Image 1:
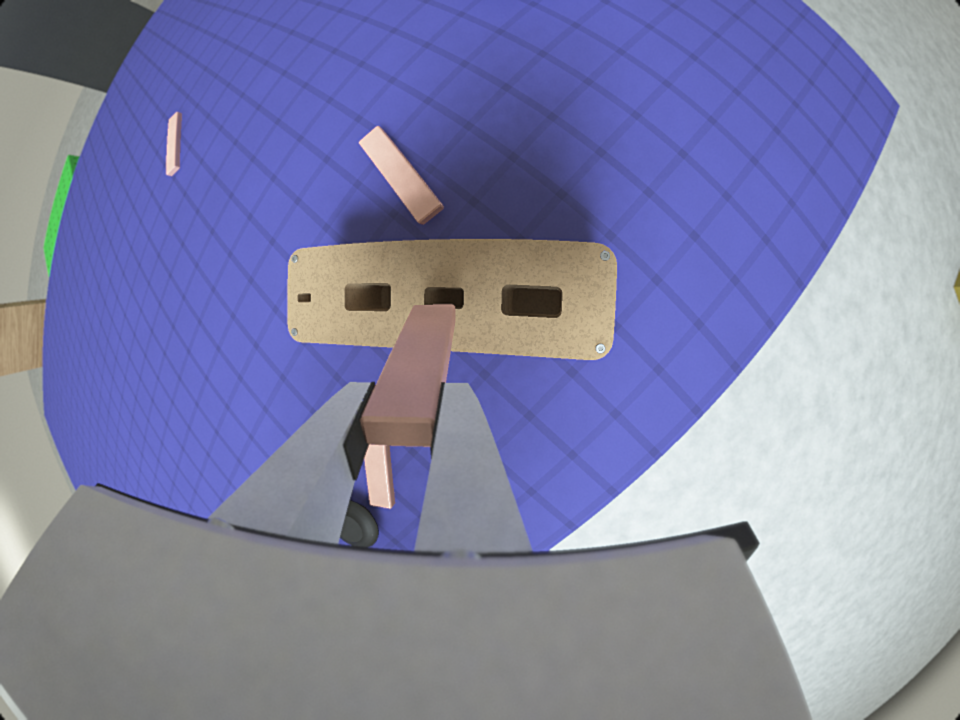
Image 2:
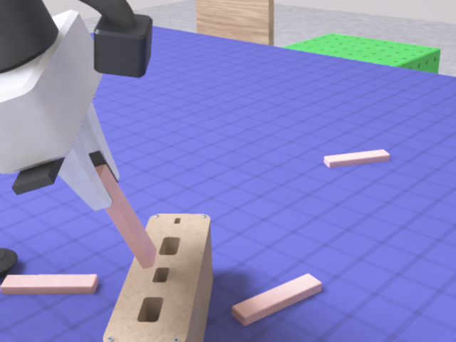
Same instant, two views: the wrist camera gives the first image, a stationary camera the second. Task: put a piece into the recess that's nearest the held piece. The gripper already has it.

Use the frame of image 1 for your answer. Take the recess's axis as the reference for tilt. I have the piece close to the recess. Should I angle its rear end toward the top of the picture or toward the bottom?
Top
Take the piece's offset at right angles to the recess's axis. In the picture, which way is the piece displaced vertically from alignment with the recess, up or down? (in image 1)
Down
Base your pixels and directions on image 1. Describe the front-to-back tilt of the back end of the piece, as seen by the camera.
Leaning toward the camera
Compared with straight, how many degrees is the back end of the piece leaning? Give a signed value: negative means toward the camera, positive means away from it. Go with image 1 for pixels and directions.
-11°
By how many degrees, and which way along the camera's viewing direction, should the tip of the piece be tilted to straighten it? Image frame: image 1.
11° toward the camera
